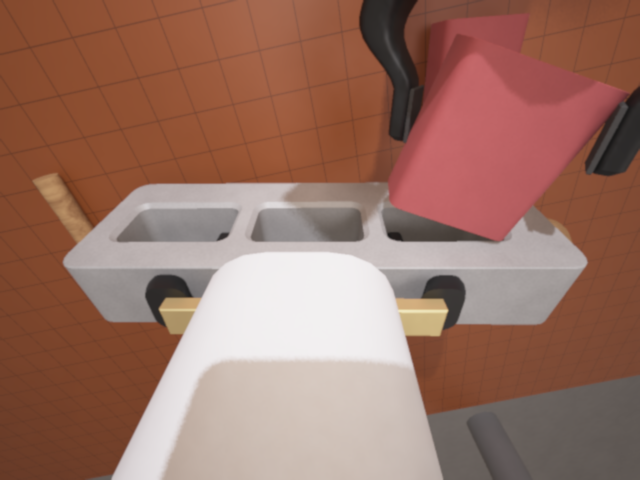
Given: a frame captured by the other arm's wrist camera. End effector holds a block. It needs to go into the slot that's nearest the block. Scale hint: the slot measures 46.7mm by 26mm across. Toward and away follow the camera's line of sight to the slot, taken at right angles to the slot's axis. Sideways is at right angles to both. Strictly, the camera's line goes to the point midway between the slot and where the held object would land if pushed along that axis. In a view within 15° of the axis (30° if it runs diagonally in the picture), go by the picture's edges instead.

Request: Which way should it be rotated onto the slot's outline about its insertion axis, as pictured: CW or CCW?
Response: CCW
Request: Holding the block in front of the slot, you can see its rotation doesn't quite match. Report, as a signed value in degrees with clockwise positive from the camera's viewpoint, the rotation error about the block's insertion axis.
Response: +8 degrees
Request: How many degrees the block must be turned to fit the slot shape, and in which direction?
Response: 8° counterclockwise
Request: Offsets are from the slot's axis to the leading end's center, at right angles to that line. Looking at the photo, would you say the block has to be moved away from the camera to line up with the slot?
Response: Yes
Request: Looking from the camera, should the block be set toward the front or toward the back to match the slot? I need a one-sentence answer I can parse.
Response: It should be set toward the back.
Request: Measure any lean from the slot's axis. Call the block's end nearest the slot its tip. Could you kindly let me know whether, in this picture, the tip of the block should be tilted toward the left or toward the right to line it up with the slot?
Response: The tip should be tilted toward the right.
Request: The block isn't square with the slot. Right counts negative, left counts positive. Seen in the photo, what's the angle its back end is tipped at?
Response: -15°
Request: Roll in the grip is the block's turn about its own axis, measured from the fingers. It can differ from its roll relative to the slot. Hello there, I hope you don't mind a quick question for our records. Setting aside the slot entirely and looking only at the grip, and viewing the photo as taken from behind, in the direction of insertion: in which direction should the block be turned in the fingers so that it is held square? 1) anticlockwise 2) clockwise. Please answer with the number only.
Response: 2
